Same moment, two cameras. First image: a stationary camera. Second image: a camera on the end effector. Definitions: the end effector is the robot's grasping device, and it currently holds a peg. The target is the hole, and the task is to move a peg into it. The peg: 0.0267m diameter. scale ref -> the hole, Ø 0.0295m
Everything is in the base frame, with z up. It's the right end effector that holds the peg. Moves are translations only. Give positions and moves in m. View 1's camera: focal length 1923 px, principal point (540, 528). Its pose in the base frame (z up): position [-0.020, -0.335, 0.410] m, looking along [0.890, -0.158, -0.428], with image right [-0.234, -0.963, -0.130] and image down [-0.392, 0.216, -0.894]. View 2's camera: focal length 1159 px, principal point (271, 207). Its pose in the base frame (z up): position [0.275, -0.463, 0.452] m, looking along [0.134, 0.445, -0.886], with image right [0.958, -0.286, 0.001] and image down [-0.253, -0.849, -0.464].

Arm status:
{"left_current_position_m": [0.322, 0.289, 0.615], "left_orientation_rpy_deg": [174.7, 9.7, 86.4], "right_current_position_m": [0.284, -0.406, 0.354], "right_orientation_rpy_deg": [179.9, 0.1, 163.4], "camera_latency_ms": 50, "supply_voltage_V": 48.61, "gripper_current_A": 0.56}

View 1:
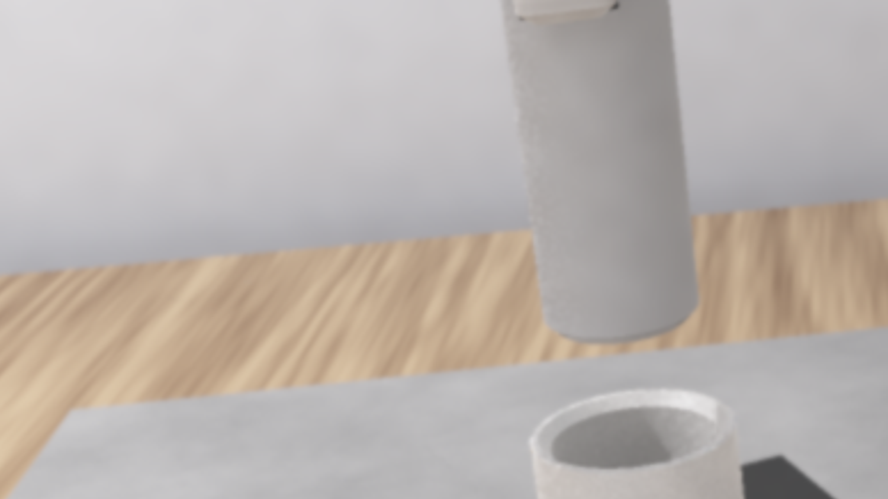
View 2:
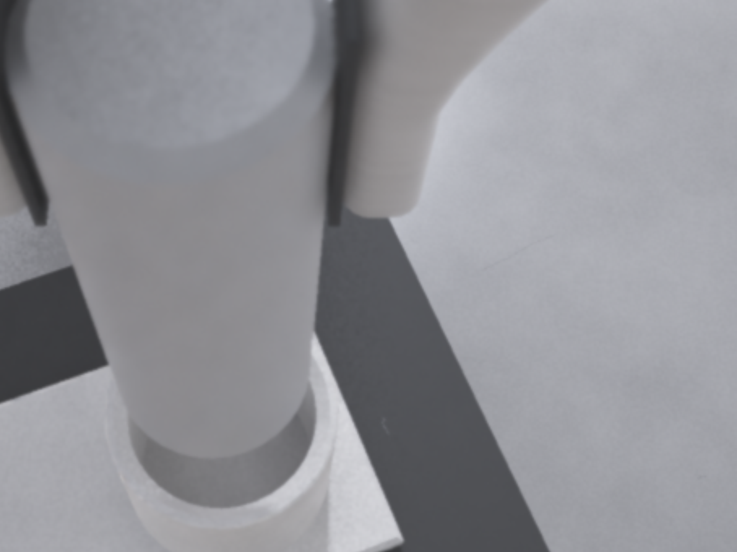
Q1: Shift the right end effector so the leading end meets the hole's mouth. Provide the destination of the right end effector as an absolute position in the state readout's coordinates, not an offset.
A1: [0.284, -0.406, 0.334]
